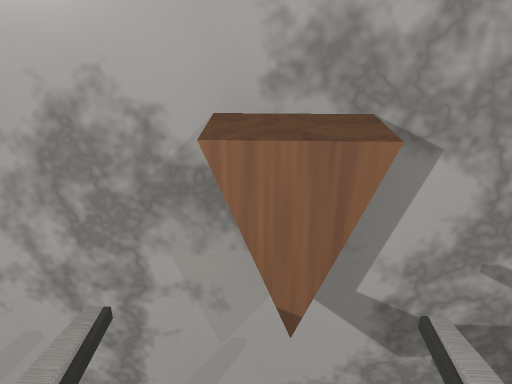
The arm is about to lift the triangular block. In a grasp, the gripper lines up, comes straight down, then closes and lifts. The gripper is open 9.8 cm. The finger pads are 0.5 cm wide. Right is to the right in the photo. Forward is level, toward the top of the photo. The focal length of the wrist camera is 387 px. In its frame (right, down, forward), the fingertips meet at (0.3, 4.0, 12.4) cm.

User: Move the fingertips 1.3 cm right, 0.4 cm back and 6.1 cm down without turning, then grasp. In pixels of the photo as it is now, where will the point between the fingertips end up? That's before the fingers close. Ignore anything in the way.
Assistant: (294, 231)

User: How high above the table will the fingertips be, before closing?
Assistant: 1.9 cm

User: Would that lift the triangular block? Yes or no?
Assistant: Yes

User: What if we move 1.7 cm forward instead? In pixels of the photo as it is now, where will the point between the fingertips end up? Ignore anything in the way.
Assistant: (264, 271)
